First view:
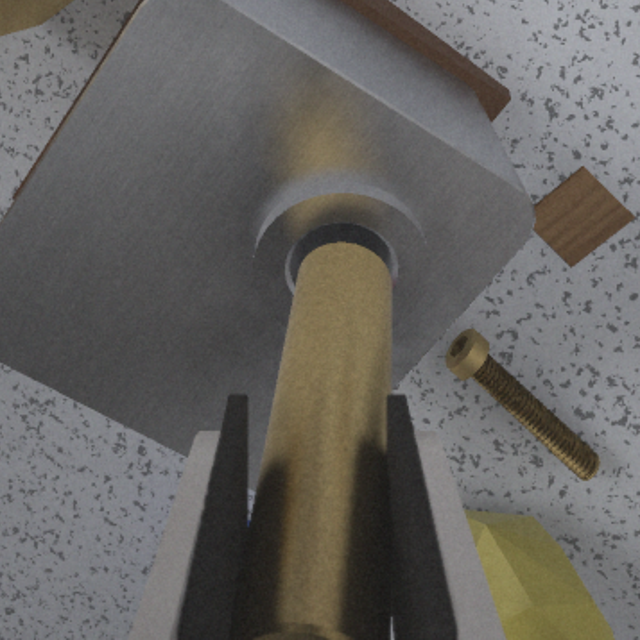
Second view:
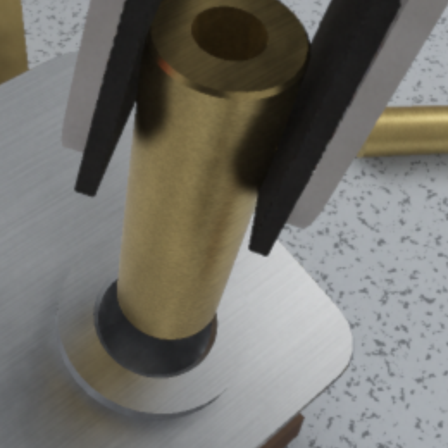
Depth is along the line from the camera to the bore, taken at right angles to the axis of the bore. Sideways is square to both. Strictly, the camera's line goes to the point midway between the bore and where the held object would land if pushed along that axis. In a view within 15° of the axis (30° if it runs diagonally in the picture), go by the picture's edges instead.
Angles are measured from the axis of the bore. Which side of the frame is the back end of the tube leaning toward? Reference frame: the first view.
Left

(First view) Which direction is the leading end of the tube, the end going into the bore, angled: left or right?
right

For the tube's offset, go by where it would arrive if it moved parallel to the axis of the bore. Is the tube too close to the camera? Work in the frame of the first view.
Yes.

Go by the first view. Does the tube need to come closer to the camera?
No.

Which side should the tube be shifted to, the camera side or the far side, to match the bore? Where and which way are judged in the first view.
The far side, 2.3 mm.
